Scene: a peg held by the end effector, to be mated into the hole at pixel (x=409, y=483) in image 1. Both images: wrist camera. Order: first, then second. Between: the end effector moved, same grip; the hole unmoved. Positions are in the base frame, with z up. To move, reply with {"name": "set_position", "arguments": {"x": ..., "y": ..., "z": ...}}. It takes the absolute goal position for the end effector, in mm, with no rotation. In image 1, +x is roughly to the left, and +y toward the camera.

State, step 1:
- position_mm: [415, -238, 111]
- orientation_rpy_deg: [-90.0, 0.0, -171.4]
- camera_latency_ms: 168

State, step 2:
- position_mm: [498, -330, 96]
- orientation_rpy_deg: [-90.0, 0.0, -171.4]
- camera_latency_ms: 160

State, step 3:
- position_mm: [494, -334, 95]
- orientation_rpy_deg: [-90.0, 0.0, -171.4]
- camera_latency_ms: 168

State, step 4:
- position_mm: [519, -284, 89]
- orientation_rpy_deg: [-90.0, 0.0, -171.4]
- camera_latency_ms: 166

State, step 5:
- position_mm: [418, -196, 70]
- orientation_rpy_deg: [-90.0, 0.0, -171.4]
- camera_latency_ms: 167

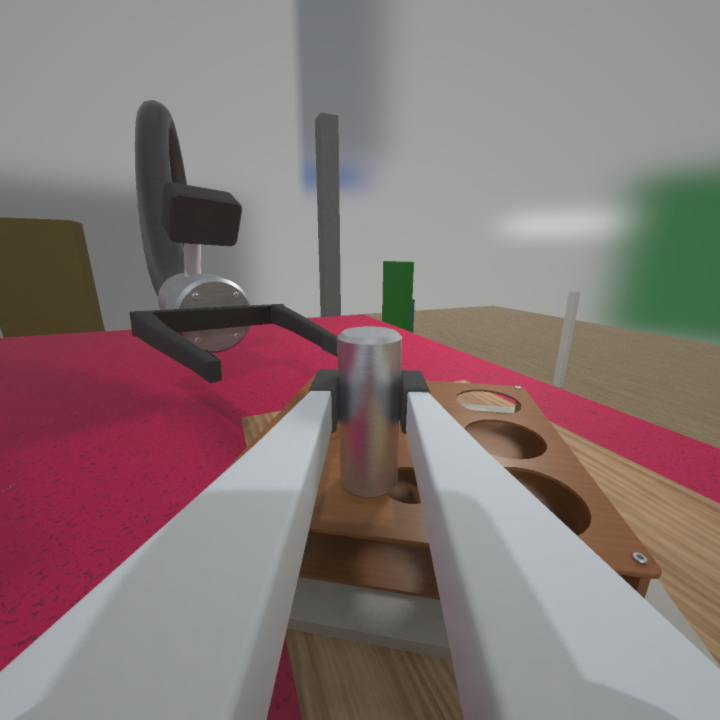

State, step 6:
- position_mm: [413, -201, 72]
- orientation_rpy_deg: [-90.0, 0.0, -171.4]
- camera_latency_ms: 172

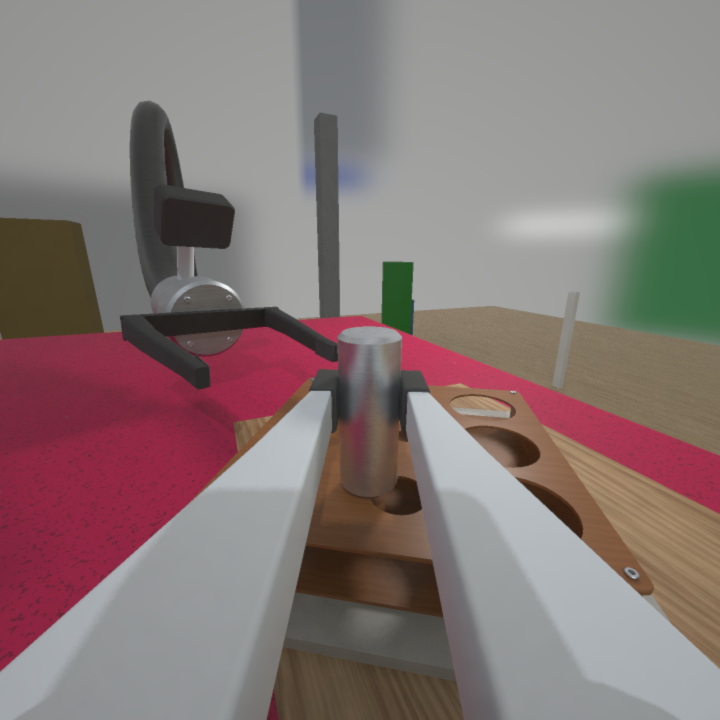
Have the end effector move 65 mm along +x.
{"name": "set_position", "arguments": {"x": 478, "y": -201, "z": 72}}
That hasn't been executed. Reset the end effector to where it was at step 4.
{"name": "set_position", "arguments": {"x": 519, "y": -284, "z": 89}}
